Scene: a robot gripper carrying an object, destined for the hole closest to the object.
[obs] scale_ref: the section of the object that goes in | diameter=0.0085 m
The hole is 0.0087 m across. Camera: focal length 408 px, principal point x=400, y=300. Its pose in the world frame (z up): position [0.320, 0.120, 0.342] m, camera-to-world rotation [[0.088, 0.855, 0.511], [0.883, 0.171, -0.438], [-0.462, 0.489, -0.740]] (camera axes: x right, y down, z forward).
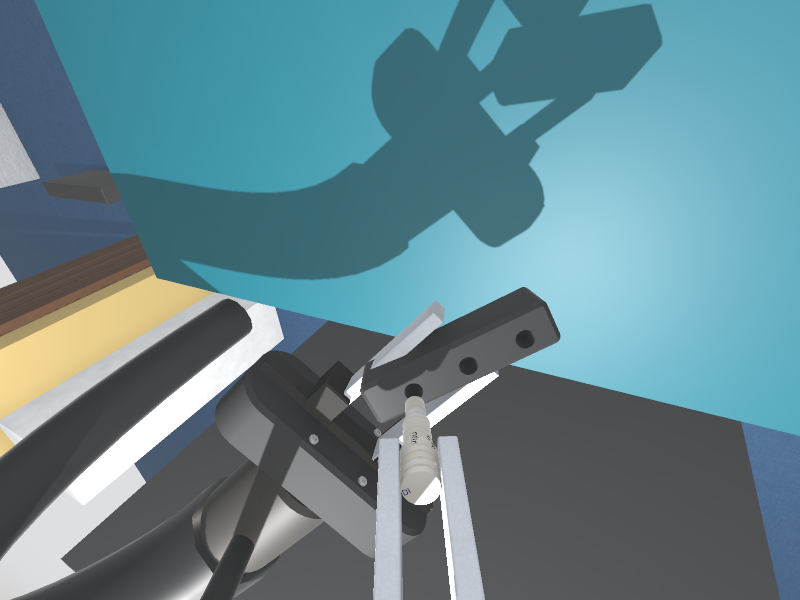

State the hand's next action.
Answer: It's lined up and straight, so push it straight in.
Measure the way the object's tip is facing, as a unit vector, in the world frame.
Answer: [0.27, -0.47, -0.84]
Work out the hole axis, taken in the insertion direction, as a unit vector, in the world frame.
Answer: [0.27, -0.47, -0.84]
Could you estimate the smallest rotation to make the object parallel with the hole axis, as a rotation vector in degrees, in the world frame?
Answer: [0, 0, 0]
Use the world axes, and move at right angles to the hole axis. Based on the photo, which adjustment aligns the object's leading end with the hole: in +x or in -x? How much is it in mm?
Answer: 0 mm
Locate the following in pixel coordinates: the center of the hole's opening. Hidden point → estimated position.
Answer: x=413, y=391
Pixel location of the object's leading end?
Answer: x=414, y=404
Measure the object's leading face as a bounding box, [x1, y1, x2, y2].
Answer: [405, 396, 424, 412]
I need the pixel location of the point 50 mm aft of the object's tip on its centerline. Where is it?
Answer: x=420, y=486
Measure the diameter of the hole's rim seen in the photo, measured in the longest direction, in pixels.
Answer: 19 px
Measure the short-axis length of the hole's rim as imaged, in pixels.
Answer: 17 px
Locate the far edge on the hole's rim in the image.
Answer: x=414, y=400
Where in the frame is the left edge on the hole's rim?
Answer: x=404, y=392
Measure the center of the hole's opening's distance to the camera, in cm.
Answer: 19.1 cm
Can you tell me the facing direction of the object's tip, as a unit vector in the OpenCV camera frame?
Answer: [0.00, -0.26, 0.96]
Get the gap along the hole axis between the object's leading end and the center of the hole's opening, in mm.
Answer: 11 mm
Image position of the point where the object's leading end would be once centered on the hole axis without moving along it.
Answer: x=414, y=404
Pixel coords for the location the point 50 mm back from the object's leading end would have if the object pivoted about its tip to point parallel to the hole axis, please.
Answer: x=420, y=486
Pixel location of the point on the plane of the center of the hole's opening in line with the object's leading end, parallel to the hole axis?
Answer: x=413, y=391
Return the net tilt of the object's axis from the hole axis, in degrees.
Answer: 0°
